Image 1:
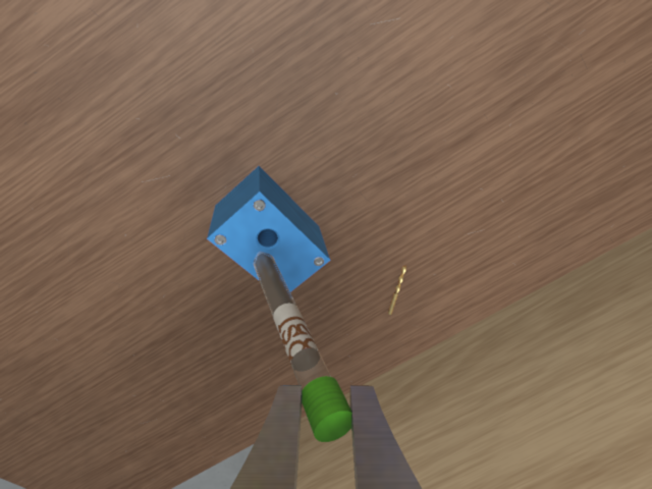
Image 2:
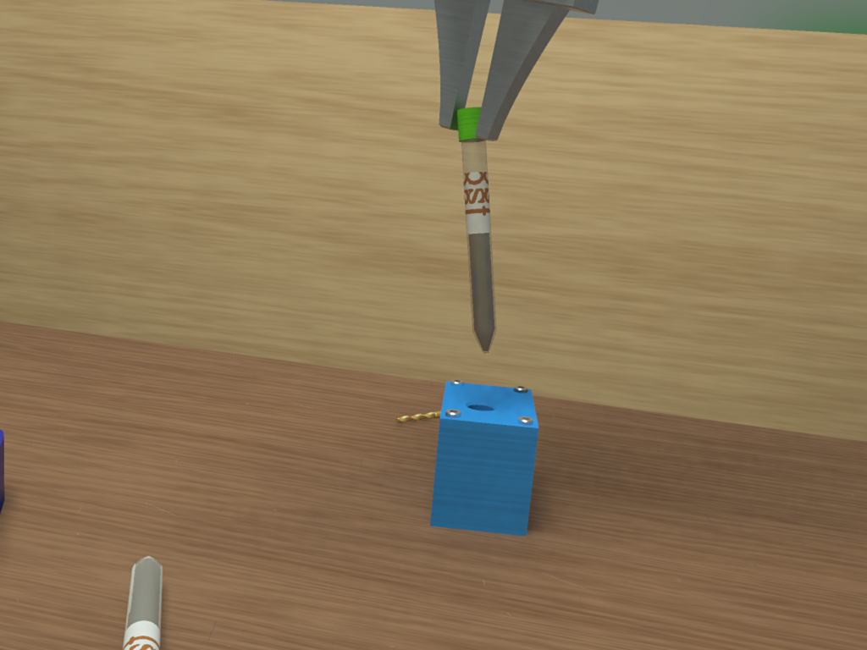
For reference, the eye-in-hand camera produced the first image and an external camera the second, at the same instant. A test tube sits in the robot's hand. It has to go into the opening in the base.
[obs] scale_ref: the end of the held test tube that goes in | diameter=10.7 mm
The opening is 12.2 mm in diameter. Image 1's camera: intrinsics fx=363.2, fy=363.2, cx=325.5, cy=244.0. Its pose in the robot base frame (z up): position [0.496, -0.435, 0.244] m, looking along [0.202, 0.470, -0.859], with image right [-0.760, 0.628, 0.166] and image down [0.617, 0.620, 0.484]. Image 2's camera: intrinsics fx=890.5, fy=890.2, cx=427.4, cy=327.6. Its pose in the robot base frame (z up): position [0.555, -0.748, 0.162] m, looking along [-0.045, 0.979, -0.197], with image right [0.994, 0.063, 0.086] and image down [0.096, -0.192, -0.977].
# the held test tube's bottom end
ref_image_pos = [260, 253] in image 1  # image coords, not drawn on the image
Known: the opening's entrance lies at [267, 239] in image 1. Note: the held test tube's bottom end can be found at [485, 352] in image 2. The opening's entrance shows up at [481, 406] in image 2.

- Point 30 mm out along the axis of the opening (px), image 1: [269, 265]
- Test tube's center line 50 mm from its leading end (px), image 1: [284, 310]
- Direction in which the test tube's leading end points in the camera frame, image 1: [-0.35, -0.45, 0.82]
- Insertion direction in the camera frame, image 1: [-0.17, -0.48, 0.86]
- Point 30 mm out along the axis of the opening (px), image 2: [487, 342]
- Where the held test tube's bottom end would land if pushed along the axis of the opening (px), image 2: [479, 410]
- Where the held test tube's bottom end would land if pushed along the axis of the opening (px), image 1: [259, 230]
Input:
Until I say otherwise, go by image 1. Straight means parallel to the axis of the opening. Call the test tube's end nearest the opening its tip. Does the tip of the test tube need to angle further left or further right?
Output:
Further right
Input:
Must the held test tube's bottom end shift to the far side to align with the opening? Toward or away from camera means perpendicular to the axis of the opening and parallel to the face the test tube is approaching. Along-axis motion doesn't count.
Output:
Yes
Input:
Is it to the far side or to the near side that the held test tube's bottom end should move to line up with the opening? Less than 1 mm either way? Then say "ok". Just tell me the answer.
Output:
Far side
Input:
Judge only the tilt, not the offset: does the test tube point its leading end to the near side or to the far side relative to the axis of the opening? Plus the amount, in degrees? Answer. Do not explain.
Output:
Far side, 1°
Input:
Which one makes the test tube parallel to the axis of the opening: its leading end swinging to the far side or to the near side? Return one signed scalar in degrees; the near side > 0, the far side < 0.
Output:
1
